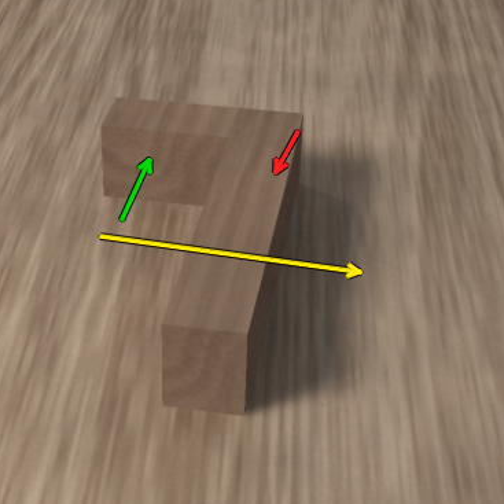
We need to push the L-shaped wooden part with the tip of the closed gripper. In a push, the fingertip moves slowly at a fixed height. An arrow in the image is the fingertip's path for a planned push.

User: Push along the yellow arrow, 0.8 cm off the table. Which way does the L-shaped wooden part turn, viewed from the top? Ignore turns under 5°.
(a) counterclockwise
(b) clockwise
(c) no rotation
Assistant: a
